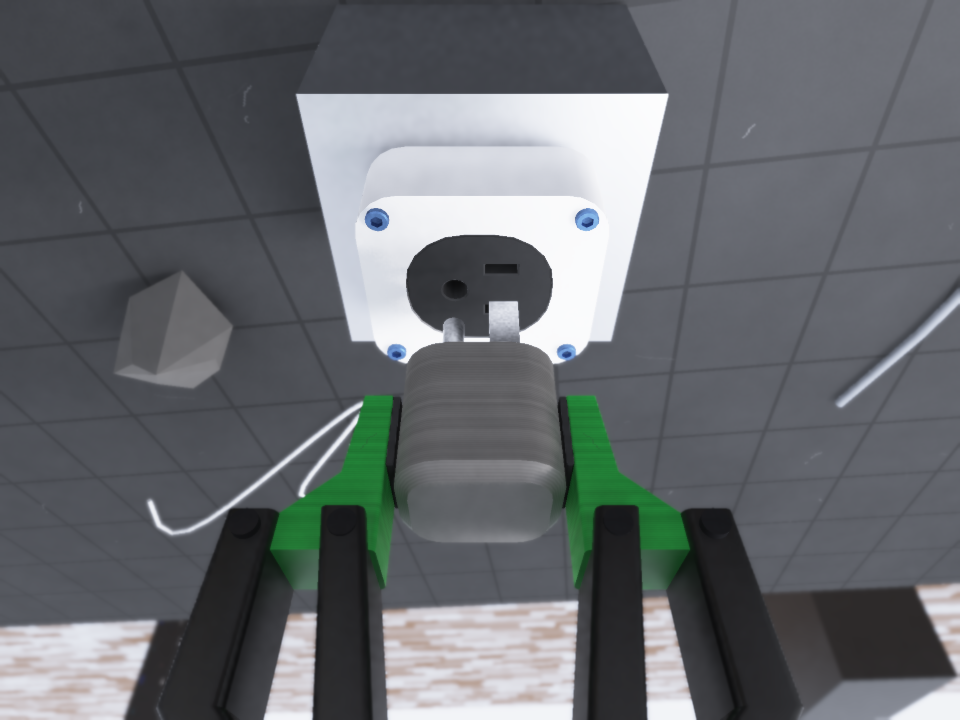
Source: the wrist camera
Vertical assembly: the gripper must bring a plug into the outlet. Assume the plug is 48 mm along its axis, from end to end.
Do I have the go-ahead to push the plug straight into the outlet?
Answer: Yes. It's lined up and straight, so push it straight in.
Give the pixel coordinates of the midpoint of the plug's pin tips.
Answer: (479, 323)
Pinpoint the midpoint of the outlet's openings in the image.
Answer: (479, 290)
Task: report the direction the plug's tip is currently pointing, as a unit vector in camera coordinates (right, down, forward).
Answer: [0.00, -0.74, 0.67]
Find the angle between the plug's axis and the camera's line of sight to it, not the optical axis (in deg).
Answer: 44
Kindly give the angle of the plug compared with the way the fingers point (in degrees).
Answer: 0
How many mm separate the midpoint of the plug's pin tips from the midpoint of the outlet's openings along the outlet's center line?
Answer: 11 mm
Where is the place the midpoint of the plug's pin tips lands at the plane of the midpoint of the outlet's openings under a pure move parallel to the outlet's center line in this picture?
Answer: (479, 290)
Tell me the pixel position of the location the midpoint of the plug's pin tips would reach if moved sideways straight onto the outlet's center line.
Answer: (479, 323)
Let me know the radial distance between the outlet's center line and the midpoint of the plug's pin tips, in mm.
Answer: 0
